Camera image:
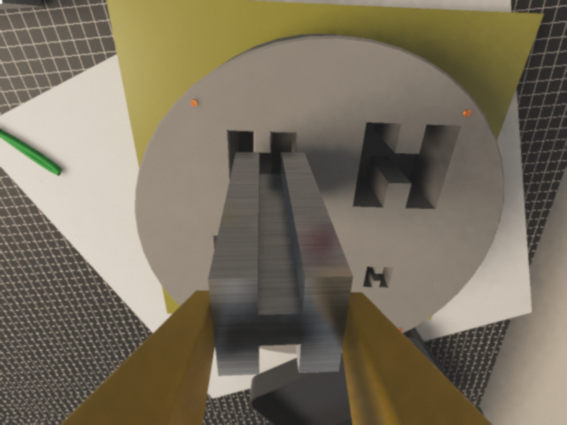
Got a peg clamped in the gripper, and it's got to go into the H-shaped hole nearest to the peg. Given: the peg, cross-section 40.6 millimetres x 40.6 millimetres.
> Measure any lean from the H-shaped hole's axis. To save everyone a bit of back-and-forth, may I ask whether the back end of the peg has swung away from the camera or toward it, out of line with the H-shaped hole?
Toward
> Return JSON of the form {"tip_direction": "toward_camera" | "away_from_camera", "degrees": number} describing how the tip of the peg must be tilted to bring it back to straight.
{"tip_direction": "toward_camera", "degrees": 2}
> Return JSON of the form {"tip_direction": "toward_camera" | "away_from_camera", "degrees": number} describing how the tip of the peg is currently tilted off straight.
{"tip_direction": "away_from_camera", "degrees": 2}
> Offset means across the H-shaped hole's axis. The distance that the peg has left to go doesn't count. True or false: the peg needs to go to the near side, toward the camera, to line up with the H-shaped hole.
True
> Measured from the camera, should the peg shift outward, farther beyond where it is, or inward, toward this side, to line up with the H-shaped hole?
Inward
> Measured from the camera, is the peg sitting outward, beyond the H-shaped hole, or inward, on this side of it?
Outward
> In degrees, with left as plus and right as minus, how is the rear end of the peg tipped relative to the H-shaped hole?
-3°
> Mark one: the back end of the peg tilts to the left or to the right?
right
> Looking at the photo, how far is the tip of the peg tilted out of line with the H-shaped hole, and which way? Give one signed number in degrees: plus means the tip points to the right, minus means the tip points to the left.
-3°
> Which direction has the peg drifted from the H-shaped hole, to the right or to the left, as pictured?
It has drifted to the right.
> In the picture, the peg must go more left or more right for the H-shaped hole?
More left
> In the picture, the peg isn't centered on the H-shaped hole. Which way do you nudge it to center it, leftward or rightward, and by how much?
Leftward, 6 mm
